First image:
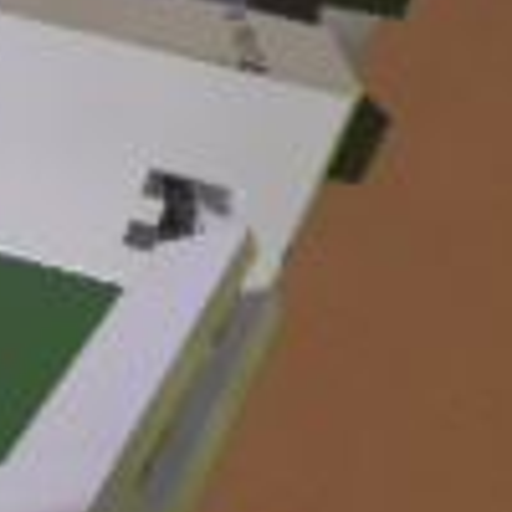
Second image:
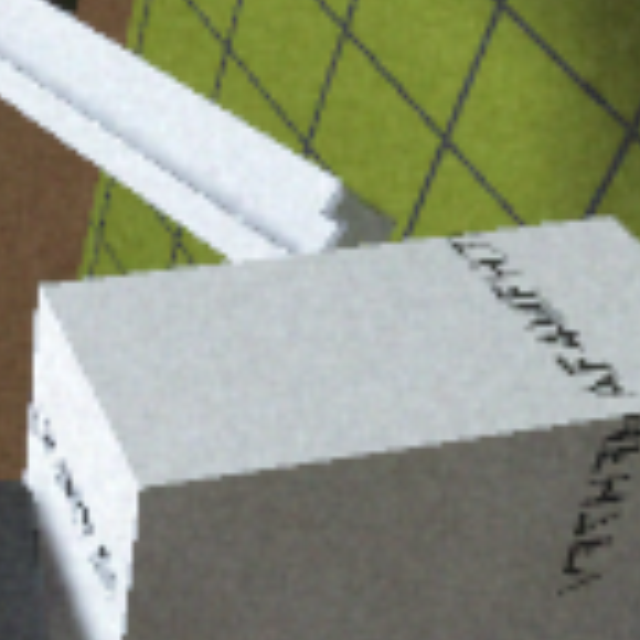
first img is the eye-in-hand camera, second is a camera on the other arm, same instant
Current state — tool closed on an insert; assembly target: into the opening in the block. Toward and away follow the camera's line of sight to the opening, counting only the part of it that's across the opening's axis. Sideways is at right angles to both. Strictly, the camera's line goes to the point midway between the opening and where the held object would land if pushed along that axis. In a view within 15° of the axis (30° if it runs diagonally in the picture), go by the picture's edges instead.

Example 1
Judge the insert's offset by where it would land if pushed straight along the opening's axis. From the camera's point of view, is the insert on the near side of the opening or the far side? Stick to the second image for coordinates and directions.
The far side.

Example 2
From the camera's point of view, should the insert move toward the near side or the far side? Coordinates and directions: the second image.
Toward the near side.

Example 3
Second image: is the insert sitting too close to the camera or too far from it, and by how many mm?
too far from the camera, 2.1 mm

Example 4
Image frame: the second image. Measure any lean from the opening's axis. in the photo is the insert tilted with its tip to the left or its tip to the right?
right

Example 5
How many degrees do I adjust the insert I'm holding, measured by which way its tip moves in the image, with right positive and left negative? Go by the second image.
-16°

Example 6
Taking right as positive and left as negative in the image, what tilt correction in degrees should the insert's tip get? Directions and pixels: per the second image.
-16°
